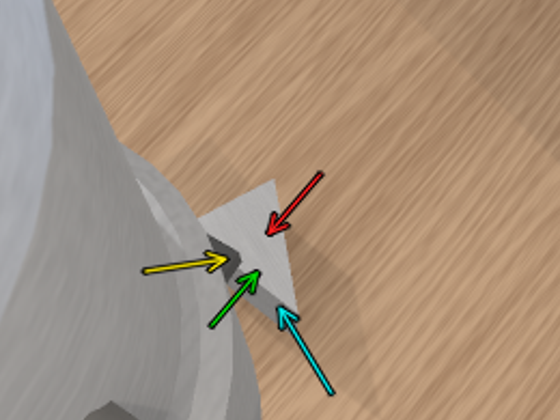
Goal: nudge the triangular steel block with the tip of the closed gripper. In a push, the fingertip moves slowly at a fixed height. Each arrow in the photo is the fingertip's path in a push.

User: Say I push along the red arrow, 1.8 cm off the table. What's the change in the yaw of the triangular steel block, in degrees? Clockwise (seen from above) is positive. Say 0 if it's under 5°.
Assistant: -25
